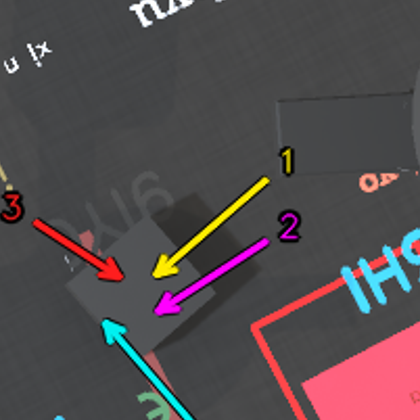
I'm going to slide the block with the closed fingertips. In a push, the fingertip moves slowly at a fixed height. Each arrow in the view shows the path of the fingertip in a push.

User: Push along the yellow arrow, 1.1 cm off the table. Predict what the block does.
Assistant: It slides along with almost no turn.
